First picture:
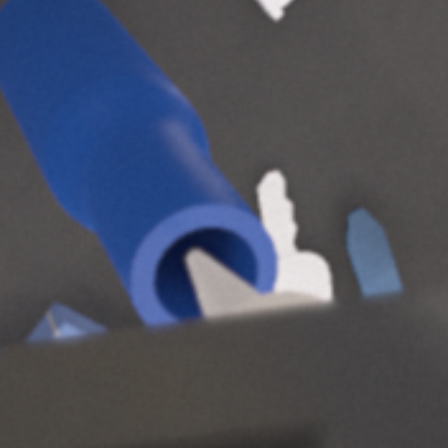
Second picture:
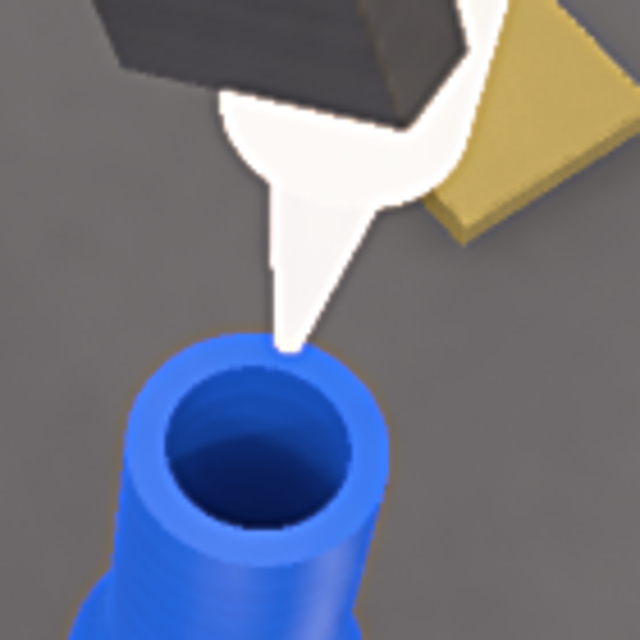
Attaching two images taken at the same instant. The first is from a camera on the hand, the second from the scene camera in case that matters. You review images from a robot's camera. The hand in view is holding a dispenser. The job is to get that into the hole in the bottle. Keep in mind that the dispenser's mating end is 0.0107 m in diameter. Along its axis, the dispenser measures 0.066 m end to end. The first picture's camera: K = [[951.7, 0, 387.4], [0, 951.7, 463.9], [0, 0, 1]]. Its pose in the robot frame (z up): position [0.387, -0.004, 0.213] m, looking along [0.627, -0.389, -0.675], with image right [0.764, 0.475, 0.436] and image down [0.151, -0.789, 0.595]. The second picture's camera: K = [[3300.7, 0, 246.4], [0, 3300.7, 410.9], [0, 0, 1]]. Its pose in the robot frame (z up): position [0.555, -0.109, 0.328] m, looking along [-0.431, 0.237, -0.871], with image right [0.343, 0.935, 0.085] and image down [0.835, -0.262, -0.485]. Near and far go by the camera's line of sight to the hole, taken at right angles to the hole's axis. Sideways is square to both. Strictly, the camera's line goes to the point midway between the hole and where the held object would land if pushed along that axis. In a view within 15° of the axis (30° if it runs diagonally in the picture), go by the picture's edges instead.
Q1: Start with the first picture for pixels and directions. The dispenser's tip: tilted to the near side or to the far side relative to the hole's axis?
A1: far side
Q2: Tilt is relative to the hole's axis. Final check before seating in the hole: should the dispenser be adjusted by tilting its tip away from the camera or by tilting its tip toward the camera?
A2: It should be adjusted by tilting its tip 4° toward the camera.
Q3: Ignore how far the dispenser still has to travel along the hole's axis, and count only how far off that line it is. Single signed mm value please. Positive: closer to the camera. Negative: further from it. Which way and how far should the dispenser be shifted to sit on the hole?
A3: -7
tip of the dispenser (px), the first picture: (195, 258)
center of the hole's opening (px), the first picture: (207, 277)
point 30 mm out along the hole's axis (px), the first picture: (287, 397)
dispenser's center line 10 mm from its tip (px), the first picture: (219, 290)
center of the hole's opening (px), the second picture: (258, 447)
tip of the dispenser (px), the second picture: (288, 341)
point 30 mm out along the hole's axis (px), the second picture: (295, 247)
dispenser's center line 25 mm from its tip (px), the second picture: (335, 150)
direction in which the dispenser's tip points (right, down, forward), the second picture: [-0.12, 0.53, 0.84]
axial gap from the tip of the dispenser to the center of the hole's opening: 6 mm
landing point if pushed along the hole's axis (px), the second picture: (281, 376)
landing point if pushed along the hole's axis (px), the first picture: (182, 239)
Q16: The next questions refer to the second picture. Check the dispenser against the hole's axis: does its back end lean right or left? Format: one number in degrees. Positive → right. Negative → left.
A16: 2
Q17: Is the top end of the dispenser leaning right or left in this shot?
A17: Right.
